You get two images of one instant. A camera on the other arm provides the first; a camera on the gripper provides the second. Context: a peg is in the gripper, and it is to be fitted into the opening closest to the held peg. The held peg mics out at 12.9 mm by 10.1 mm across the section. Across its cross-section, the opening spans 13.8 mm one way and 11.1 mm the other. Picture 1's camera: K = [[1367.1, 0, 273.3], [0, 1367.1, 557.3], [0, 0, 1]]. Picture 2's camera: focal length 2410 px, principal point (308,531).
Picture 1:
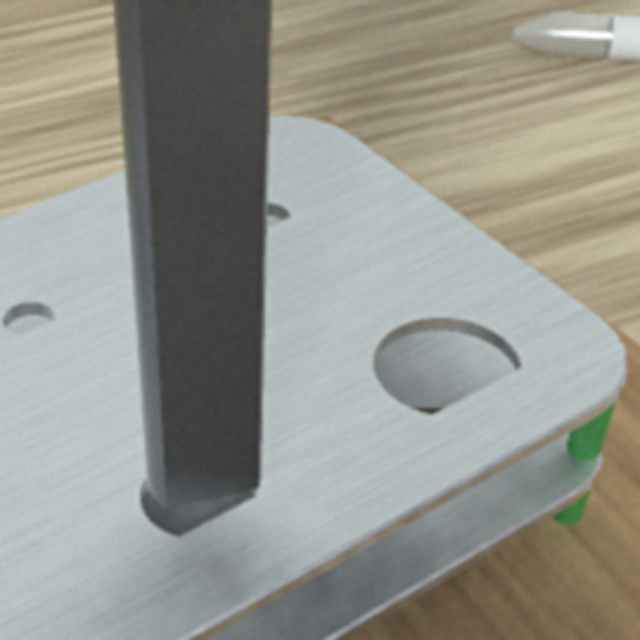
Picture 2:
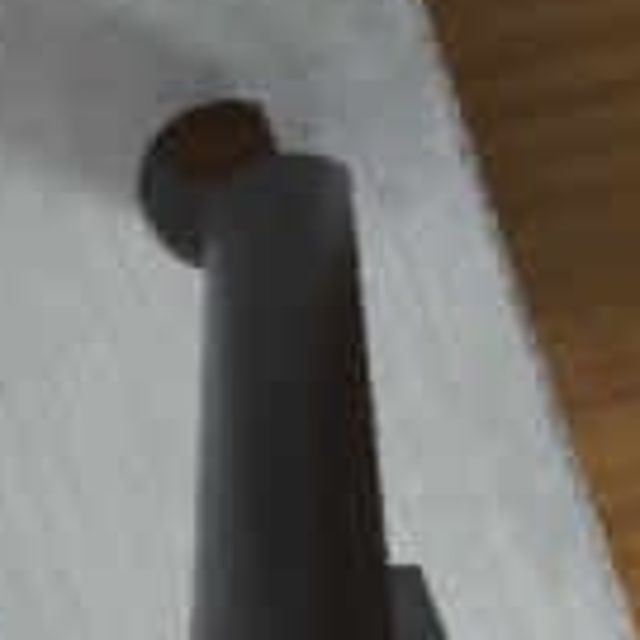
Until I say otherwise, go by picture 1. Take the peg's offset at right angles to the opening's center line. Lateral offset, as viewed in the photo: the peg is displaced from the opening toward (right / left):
Right

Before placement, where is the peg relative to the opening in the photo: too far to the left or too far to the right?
It's too far to the right.

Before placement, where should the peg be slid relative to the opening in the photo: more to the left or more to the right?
It should be slid more to the left.

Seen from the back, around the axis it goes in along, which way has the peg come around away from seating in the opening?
Clockwise

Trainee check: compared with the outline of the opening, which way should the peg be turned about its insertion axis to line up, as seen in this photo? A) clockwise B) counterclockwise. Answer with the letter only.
B

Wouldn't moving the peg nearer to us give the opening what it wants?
No

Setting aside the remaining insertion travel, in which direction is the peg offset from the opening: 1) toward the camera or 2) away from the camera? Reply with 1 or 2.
1

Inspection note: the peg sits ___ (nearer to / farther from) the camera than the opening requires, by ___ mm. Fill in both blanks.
Nearer to, 4 mm
